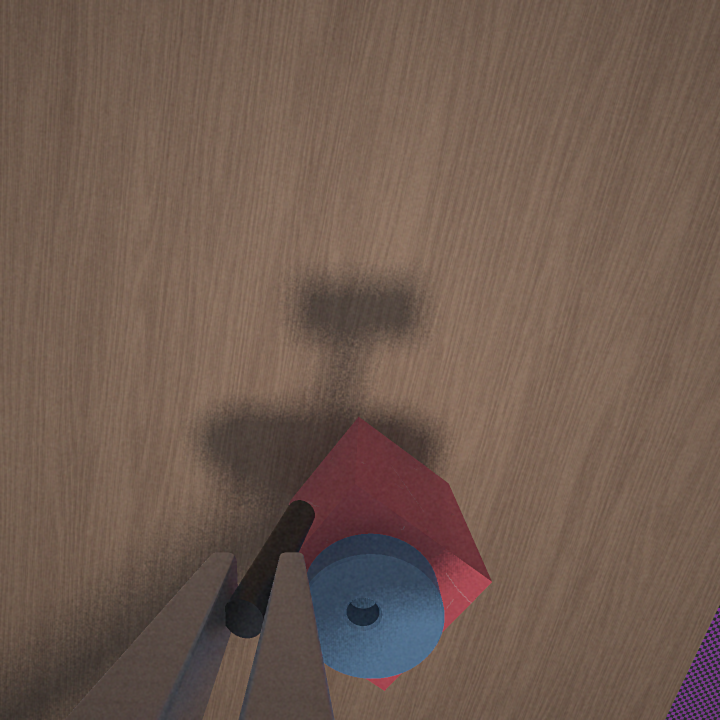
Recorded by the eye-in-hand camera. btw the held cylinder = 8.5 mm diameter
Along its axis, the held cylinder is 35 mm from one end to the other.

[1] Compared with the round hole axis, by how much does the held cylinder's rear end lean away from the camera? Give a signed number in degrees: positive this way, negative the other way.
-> -1

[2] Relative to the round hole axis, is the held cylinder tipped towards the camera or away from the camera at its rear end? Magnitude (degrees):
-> 1° towards

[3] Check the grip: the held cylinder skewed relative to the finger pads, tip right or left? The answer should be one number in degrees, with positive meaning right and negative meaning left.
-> 11

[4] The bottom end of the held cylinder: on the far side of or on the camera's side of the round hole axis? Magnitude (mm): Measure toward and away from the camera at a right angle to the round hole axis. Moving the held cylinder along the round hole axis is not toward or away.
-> 37.2 mm to the camera's side

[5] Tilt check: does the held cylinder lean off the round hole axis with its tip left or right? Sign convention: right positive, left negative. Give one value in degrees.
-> 8

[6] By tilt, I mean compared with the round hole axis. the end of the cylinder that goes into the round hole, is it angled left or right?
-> right
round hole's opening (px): (362, 614)
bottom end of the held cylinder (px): (300, 513)
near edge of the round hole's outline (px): (364, 600)
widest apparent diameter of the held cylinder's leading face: 29 px
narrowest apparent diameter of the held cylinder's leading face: 26 px
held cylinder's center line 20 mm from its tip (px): (274, 562)
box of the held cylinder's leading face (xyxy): [286, 500, 314, 527]
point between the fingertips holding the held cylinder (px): (259, 582)
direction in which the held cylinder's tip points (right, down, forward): [0.15, -0.15, 0.98]
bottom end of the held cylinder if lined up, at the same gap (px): (362, 628)
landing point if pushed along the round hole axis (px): (303, 503)
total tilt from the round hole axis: 8°
